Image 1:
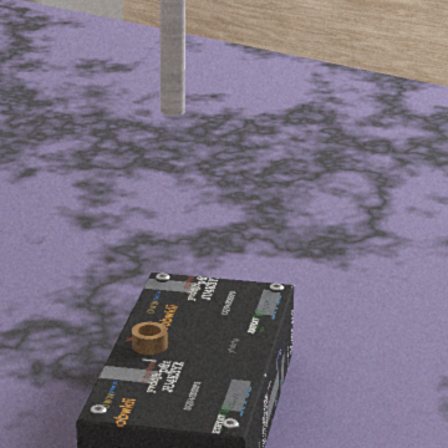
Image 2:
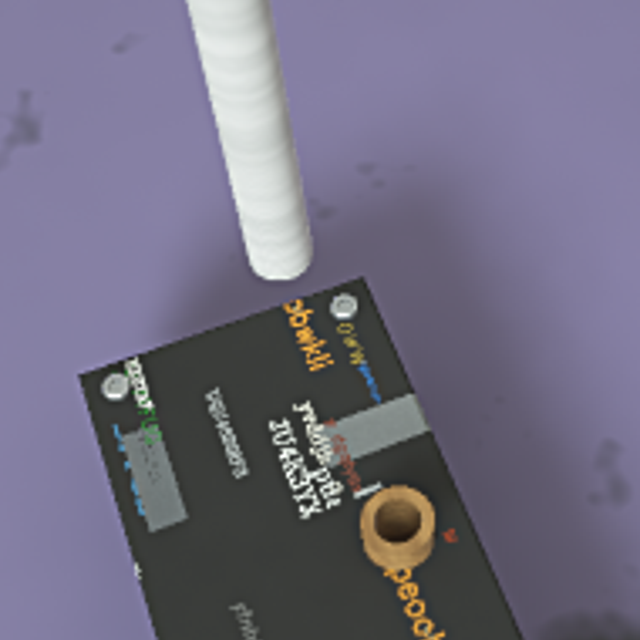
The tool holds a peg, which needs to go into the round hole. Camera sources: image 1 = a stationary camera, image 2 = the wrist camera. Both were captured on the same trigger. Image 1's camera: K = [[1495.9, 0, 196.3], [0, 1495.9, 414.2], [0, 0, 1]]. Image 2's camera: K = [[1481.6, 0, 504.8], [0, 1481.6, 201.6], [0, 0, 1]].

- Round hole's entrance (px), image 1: (149, 330)
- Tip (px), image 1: (172, 111)
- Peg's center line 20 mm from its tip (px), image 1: (172, 44)
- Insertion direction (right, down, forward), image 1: [0.00, 0.85, 0.53]
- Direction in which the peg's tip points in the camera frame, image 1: [-0.01, 0.86, 0.51]
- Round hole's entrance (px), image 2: (397, 520)
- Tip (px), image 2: (281, 253)
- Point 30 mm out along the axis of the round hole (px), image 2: (388, 432)
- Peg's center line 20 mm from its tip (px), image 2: (259, 149)
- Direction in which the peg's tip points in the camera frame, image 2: [-0.02, 0.55, 0.83]
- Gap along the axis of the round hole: 75.5 mm
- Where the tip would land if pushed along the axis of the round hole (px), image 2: (333, 522)
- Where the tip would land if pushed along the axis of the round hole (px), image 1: (175, 338)

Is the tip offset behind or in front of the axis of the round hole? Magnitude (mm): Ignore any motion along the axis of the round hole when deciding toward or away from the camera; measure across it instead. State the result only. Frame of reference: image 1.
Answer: In front, 5.5 mm

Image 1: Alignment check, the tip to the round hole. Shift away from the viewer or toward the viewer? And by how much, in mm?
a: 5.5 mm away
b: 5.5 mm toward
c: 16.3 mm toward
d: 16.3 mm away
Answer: a
